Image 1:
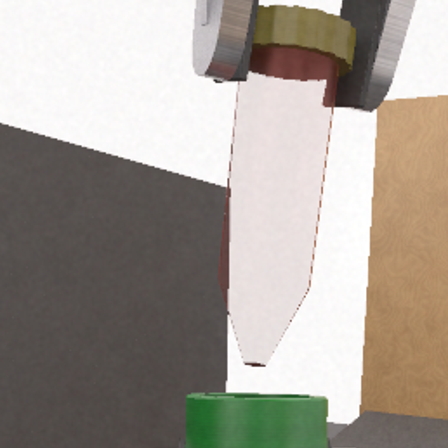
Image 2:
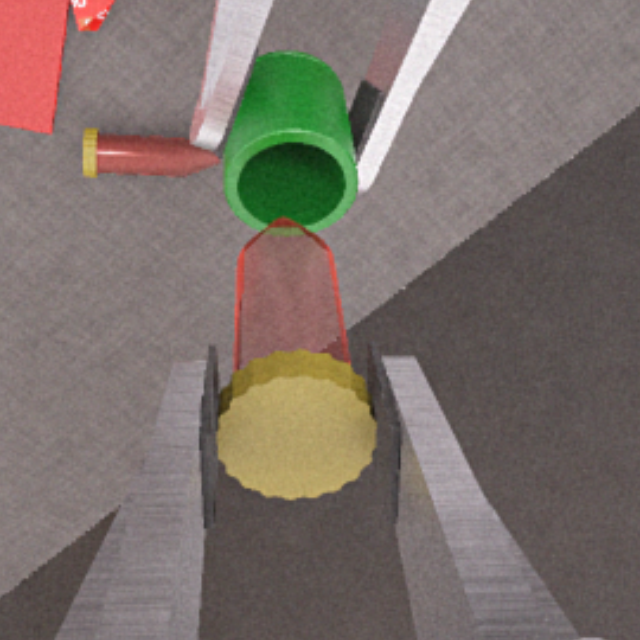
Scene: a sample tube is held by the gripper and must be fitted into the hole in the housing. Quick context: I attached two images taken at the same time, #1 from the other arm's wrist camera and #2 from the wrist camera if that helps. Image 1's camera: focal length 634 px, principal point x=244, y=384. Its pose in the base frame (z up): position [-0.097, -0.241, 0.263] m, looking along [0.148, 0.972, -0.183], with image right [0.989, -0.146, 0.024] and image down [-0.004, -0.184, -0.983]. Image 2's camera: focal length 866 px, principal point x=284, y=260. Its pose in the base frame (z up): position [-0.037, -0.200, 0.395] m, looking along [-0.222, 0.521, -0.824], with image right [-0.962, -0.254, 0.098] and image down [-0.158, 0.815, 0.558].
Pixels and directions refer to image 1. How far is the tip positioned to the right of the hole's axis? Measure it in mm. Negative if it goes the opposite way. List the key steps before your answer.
Tip at x=254, y=364, hole at x=256, y=395
Gap along the axis ≈ 6.2 mm
Pushed straight in, it lands at x=254, y=394
Its miss has a component of 2.8 px to the left
Scale that way ≈ 4.89 px/mm
Offset = 2.8 / 4.89 = 0.6 mm
Answer: -0.6
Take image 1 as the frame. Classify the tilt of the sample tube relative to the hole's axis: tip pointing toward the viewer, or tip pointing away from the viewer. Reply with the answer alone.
away
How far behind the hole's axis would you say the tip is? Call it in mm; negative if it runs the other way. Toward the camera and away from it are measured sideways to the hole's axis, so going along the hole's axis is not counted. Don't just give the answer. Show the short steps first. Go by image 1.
Image 1: tip at x=254, y=364, hole at x=256, y=395
Image 2: tip at x=283, y=227, hole at x=291, y=186
Let g be the gap along the axis, d the offset away from image 1's camera, and s the offset to the right in image 1
s ≈ -0.6 mm
In image 1 it looks 6.5 mm out along the axis: 1.0 g + 0.04 d = 6.5
In image 2 it looks 8.2 mm out along the axis: 0.62 g + 0.69 d - 0.38 s = 8.2
Solving: g = 6.3 mm, d = 5.9 mm
Answer: 5.9
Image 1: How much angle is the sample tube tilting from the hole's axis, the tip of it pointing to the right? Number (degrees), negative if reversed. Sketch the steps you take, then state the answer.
Tip at x=254, y=364
50 mm back along its center line: x=283, y=111
If it were straight, that would be at x=258, y=124
The difference has a component of 24.8 px to the right
At about 5.01 px/mm, that's 24.8 / 5.01 = 5.0 mm
Its rear end leans asin(5.0 / 50) = 6° that way, so its tip points to the left
Answer: -6
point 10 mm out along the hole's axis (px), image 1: x=257, y=345
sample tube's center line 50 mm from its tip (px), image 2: x=292, y=377
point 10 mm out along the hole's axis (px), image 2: x=294, y=217
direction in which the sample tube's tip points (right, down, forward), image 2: [-0.03, -0.51, 0.86]
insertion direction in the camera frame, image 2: [-0.04, -0.68, 0.73]
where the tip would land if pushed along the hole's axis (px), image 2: x=282, y=208
